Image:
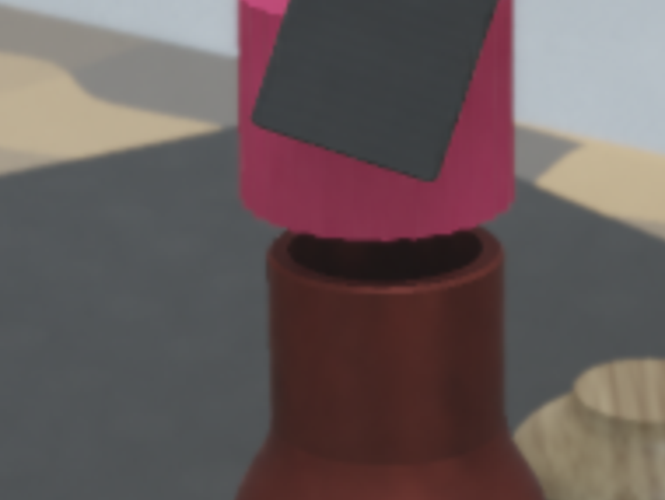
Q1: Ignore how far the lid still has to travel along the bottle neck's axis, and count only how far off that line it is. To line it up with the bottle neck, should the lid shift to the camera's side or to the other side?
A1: the camera's side
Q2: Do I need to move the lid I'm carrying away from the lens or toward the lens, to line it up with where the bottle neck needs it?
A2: I need to move it toward the lens.
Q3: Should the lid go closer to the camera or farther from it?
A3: Closer
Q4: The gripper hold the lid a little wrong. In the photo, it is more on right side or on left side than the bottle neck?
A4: Left side
